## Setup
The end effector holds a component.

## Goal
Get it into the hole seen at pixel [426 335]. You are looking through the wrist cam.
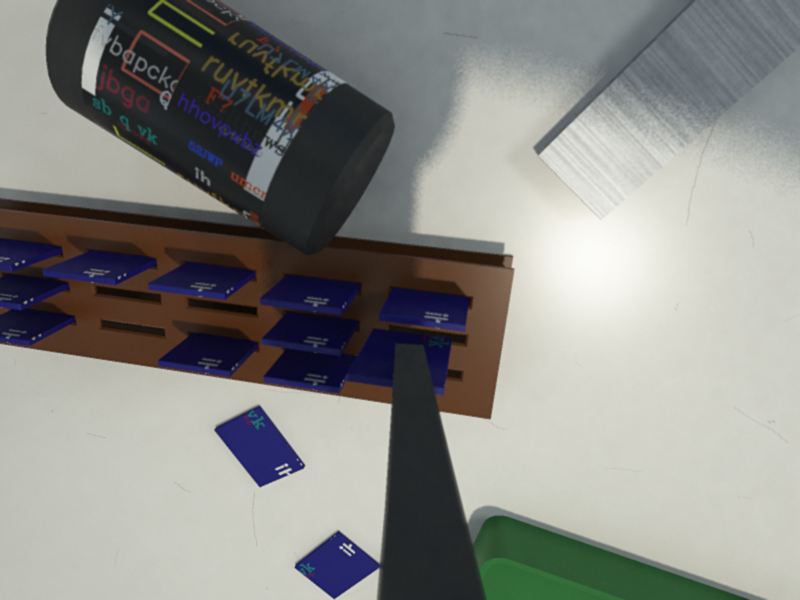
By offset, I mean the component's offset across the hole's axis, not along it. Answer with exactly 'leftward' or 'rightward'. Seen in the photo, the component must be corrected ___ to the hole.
rightward
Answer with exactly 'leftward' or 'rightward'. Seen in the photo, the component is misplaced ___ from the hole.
leftward
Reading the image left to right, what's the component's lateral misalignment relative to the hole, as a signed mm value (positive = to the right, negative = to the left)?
-4.0 mm
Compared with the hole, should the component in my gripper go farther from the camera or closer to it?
It should go farther from the camera.
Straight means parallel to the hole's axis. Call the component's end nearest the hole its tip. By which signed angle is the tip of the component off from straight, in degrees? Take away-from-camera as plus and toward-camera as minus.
+4°
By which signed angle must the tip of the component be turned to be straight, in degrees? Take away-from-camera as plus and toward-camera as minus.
-4°
